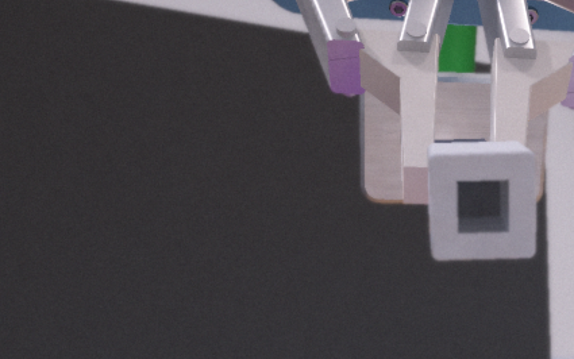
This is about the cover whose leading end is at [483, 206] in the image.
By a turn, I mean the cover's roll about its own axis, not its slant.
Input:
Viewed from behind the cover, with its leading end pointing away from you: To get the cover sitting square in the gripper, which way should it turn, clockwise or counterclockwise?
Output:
Counterclockwise
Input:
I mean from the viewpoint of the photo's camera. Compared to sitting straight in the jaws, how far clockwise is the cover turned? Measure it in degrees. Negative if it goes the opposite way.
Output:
-4.6
